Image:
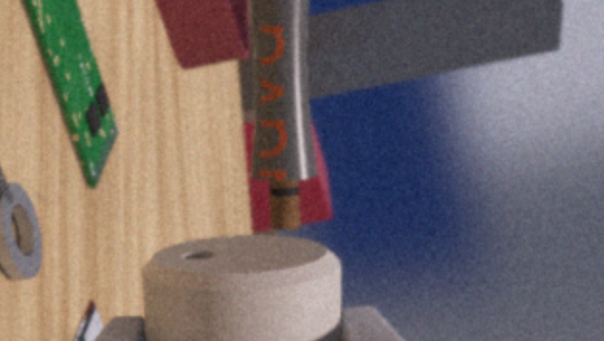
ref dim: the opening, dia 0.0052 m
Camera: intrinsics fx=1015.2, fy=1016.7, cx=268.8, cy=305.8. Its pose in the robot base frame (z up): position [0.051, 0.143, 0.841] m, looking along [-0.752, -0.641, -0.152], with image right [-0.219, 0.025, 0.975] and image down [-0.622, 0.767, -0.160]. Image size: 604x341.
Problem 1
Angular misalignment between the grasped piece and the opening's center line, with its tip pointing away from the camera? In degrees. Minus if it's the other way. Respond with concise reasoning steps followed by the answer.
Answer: If it were straight, the grasped piece would be seen about 79° from end-on
It's seen about 79° from end-on
Its rear end leans 79 - 79 = 0°
So: 0

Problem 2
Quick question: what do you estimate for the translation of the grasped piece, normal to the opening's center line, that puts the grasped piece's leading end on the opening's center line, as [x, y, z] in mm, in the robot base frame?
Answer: [6.7, 6.0, -12.2]

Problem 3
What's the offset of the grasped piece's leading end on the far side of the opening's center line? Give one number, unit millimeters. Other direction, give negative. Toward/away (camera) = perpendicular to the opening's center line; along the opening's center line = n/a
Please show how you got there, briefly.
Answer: Tip at [285, 227], opening at [199, 255]
Gap along the axis ≈ 2.4 mm
Pushed straight in, it lands at [285, 242]
Its miss has a component of 9.7 px further from the camera
Scale that way ≈ 1.39 px/mm
Offset = 9.7 / 1.39 = 7.0 mm
So: +7.0

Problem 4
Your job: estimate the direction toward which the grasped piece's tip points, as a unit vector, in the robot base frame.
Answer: [-0.81, 0.57, -0.16]

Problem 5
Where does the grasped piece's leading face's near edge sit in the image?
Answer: [286, 230]

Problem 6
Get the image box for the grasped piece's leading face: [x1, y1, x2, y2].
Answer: [270, 224, 299, 230]

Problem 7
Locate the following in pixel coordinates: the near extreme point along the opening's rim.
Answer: [198, 259]

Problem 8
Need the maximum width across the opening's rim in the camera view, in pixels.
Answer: 34 px

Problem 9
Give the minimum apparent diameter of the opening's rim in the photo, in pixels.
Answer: 8 px

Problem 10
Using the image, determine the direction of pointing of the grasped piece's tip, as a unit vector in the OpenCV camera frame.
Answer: [0.03, 0.96, 0.27]

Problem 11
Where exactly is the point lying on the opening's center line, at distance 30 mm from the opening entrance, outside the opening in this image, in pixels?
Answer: [188, 51]

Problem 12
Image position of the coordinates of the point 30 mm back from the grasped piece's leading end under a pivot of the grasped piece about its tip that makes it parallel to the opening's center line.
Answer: [280, 30]
